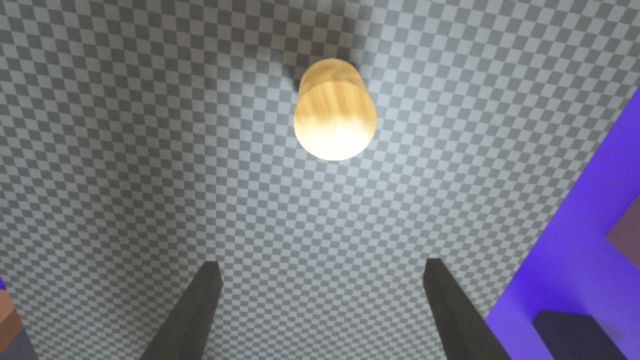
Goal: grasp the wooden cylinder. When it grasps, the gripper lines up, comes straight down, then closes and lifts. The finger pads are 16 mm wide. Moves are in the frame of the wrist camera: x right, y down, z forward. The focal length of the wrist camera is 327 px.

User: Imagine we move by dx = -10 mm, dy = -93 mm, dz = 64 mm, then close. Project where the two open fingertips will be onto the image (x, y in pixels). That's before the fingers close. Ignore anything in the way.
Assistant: (235, 93) and (375, 91)

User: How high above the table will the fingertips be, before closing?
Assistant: 32 mm

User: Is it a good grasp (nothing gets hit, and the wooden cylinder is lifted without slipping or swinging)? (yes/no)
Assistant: yes

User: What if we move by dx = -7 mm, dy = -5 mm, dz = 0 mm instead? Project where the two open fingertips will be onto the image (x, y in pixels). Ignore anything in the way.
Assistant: (204, 261) and (407, 258)

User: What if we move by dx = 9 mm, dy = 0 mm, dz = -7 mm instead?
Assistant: (237, 277) and (451, 274)

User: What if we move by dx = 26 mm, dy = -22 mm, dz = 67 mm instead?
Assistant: (293, 208) and (431, 206)

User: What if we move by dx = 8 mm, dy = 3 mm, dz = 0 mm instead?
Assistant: (239, 280) and (442, 277)

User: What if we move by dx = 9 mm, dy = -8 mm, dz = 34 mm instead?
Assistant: (256, 239) and (419, 236)

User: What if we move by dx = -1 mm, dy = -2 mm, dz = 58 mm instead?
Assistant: (247, 241) and (392, 239)

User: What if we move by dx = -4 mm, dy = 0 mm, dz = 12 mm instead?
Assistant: (220, 265) and (407, 262)

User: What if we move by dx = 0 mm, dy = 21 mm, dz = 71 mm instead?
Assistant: (253, 273) and (389, 271)
